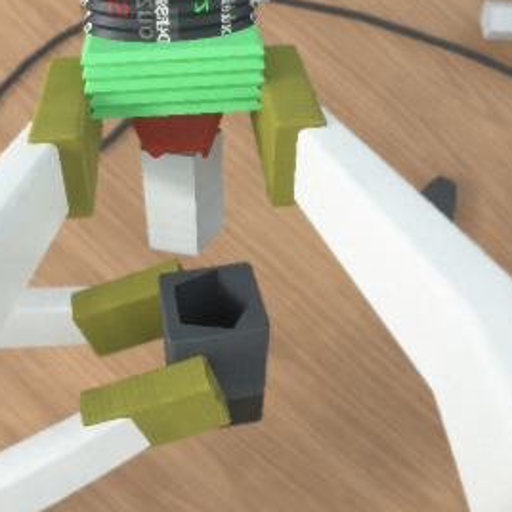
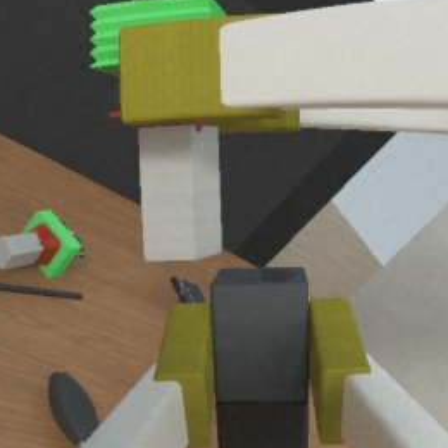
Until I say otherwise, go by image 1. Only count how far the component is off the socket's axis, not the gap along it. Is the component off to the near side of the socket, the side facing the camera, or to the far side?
far

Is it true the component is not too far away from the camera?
No

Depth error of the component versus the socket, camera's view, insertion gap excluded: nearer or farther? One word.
farther

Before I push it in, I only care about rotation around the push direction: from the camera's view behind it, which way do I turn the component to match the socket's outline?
Counterclockwise

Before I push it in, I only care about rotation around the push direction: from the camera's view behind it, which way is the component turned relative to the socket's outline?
Clockwise

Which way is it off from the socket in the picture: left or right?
Left

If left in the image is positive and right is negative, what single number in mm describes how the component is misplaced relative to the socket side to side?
+6.0 mm

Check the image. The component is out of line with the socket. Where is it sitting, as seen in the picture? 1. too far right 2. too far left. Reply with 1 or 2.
2
